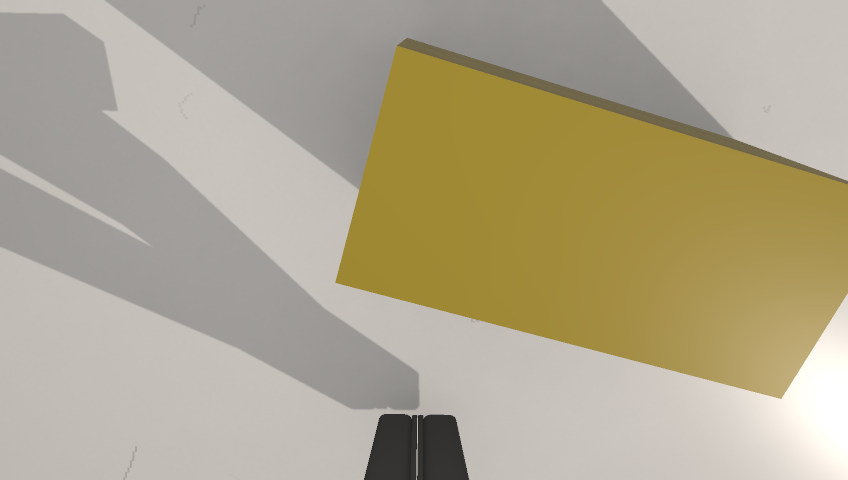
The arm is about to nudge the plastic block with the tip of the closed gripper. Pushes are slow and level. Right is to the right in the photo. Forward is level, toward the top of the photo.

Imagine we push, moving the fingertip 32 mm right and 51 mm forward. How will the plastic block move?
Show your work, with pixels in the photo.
The push goes from (417, 434) to (586, 213).
In the photo, it goes mostly up.
The center of mass is at (572, 197). Projected to the push's height, it's at (555, 177).
The push's line passes right of the center of mass.
Pushing up, right of the center of mass, turns it counterclockwise.
Answer: It slides, and turns counterclockwise by about 20° (seen from above).

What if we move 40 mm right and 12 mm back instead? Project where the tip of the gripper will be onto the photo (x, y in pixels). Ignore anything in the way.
(596, 475)
